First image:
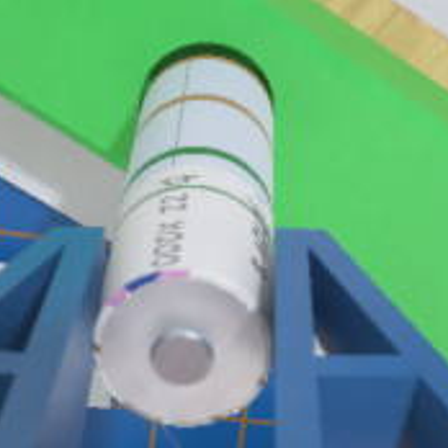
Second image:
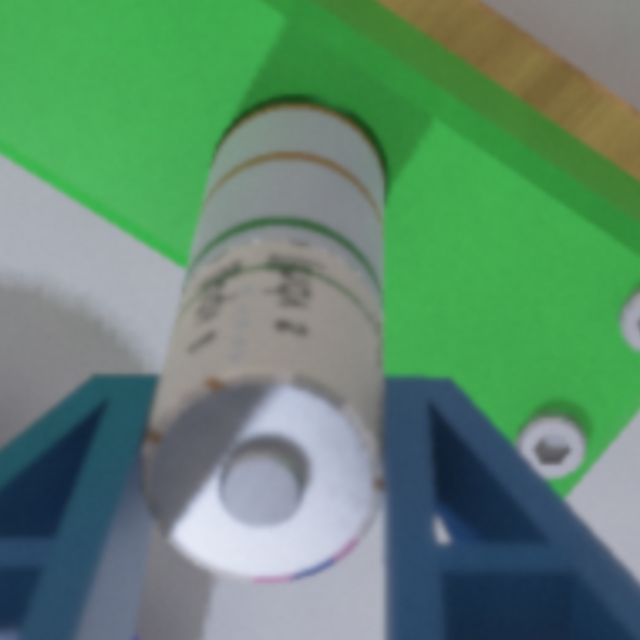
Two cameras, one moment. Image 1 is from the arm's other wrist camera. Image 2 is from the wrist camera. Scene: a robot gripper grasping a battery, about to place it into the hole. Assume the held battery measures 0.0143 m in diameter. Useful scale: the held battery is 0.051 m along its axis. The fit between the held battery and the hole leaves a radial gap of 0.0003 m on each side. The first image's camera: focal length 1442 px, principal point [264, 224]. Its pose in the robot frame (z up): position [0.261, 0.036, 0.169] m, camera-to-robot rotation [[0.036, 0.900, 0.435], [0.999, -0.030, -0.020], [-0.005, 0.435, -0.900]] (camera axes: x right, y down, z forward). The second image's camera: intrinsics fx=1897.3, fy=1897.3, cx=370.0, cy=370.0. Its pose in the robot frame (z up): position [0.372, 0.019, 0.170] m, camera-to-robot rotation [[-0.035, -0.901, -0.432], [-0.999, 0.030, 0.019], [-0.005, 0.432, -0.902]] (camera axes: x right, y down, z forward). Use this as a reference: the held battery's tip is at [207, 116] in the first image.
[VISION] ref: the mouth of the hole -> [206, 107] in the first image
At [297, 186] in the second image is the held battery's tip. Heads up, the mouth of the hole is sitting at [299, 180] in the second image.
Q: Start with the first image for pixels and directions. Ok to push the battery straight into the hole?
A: Yes. It's lined up and straight, so push it straight in.

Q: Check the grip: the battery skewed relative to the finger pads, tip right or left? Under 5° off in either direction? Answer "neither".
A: neither
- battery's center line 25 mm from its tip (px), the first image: [197, 214]
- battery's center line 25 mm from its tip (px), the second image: [282, 309]
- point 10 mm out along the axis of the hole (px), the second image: [295, 223]
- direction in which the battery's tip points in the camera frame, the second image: [0.01, -0.43, 0.90]
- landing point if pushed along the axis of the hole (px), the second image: [298, 177]
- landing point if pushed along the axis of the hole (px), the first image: [208, 109]
